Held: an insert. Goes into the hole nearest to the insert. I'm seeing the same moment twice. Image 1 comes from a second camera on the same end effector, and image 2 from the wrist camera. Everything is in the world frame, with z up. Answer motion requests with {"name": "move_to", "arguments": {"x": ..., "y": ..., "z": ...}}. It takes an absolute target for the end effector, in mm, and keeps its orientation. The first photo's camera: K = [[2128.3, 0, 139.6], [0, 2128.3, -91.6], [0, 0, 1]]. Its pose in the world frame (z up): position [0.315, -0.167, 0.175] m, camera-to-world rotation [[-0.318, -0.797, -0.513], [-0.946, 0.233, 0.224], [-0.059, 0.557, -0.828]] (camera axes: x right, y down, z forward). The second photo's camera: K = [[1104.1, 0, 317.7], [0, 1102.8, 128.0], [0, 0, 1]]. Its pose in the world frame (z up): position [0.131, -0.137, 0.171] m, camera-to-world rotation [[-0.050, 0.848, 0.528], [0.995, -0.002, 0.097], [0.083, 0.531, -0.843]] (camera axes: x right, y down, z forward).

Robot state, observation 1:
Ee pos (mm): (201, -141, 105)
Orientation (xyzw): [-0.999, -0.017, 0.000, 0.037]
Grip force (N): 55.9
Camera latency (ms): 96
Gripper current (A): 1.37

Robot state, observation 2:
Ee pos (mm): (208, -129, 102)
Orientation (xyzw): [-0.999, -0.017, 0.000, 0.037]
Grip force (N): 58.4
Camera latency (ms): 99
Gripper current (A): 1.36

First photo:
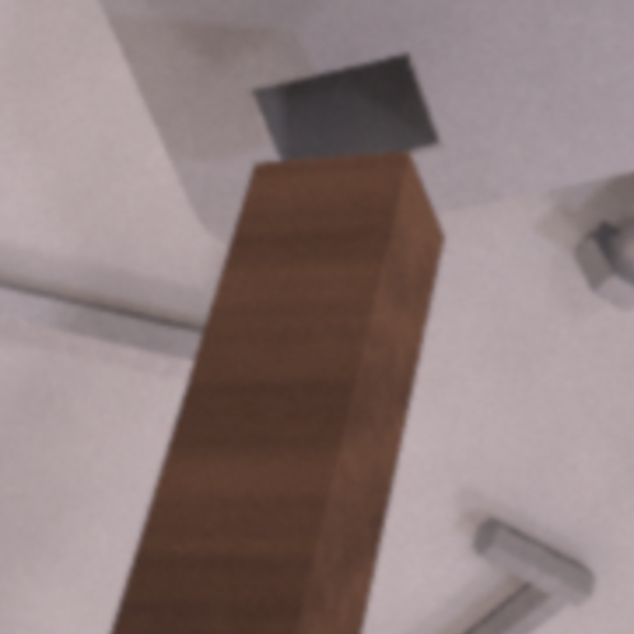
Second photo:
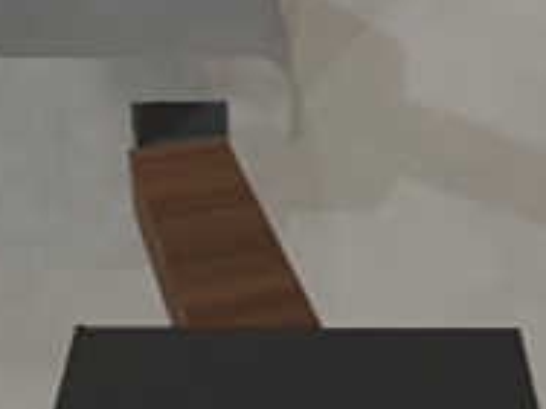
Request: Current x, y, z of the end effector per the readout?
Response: (208, -129, 102)
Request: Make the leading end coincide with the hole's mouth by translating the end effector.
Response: {"name": "move_to", "arguments": {"x": 208, "y": -129, "z": 93}}
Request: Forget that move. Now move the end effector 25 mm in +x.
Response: {"name": "move_to", "arguments": {"x": 233, "y": -129, "z": 102}}
